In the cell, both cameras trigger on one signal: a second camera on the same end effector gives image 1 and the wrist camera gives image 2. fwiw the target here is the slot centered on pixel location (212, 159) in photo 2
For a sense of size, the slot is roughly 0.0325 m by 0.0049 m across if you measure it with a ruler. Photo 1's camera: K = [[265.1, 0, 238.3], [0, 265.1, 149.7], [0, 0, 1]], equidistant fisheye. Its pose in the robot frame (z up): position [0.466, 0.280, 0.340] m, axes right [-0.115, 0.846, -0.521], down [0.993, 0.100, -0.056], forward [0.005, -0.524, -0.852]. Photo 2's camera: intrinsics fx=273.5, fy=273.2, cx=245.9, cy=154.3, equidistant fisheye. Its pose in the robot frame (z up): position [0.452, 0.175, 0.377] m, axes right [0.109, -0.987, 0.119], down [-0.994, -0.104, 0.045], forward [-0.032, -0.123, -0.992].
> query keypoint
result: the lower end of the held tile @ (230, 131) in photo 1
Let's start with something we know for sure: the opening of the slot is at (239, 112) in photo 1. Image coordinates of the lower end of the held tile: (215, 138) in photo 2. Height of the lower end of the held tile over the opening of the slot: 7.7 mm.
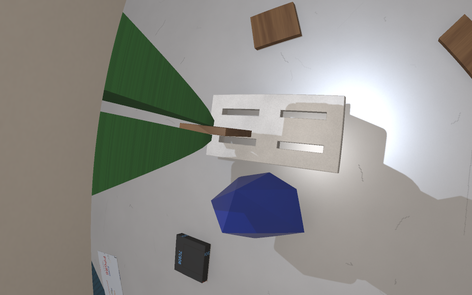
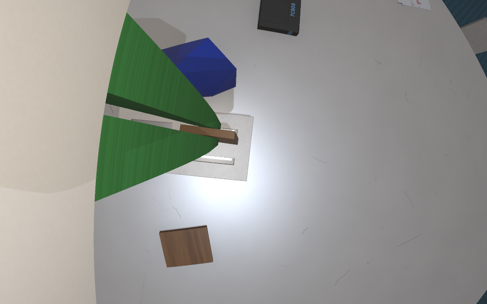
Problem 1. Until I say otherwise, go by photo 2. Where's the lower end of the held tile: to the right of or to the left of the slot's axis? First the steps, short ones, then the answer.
Leading end at (215, 138), slot at (212, 159)
Gap along the axis ≈ 7.7 mm
Pushed straight in, it lands at (215, 138)
Its miss has a component of 3.4 px to the right
Scale that way ≈ 1.35 px/mm
Offset = 3.4 / 1.35 = 2.5 mm
So: Right
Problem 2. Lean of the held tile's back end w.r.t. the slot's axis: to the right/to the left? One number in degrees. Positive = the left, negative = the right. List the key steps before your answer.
Leading end at (215, 138)
30 mm back along its center line: (209, 133)
If it were straight, that would be at (216, 138)
The difference has a component of 6.7 px to the left
At about 1.65 px/mm, that's 6.7 / 1.65 = 4.1 mm
Its back end leans asin(4.1 / 30) = 8° that way, so its leading end points to the right
So: +8
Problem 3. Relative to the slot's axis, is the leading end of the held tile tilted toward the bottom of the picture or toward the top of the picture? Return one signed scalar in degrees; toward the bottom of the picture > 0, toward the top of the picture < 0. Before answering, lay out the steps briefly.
Leading end at (215, 138)
30 mm back along its center line: (209, 133)
If it were straight, that would be at (216, 138)
The difference has a component of 4.3 px toward the top of the picture
At about 1.65 px/mm, that's 4.3 / 1.65 = 2.6 mm
Its back end leans asin(2.6 / 30) = 5° that way, so its leading end points toward the bottom of the picture
So: +5
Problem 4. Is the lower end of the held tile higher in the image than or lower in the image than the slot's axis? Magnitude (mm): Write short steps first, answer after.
Leading end at (215, 138), slot at (212, 159)
Gap along the axis ≈ 7.7 mm
Pushed straight in, it lands at (215, 138)
Its miss has a component of 20.7 px toward the top of the picture
Scale that way ≈ 1.35 px/mm
Offset = 20.7 / 1.35 = 15.3 mm
So: 15.3 mm higher
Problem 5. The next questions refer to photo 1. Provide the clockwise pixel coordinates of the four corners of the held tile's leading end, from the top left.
(211, 126), (251, 130), (251, 137), (211, 132)
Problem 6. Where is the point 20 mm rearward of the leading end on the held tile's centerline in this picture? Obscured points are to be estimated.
(217, 130)
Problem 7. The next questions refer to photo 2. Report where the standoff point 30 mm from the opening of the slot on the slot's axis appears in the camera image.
(212, 162)
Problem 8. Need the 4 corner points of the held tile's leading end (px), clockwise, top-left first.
(194, 132), (238, 138), (237, 144), (193, 138)
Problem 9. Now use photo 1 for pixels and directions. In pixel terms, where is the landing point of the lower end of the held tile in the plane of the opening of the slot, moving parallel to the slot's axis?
(236, 132)
